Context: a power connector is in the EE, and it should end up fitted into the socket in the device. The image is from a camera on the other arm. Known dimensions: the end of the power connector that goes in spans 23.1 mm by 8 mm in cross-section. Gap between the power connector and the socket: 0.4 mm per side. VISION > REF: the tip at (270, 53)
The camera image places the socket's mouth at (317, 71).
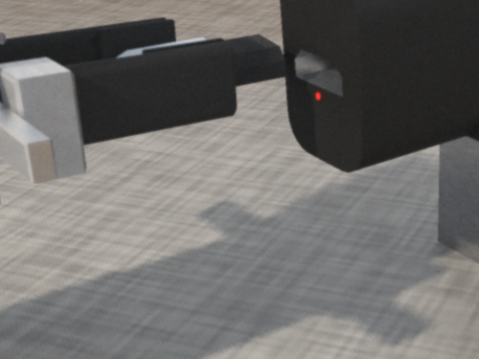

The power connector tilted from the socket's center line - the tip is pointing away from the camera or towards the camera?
Towards

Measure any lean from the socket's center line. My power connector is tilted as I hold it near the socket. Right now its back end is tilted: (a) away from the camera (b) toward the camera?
a

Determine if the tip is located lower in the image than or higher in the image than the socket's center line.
Higher

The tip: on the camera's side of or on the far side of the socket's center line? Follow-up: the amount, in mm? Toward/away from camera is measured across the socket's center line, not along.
Far side, 15.8 mm

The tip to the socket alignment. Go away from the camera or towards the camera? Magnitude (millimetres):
Towards, 15.8 mm

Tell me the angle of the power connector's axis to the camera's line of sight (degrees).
70.4°

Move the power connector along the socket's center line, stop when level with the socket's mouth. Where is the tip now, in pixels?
(284, 50)
